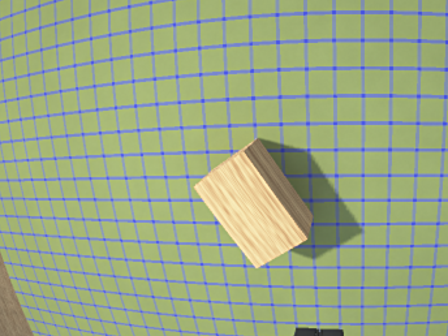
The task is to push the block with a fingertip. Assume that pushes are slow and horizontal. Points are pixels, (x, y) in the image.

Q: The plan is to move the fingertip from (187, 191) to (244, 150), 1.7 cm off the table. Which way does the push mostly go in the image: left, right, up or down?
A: right

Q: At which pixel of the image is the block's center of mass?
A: (256, 202)

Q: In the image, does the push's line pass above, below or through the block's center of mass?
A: Above it

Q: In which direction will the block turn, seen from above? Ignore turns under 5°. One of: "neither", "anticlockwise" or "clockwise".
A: clockwise
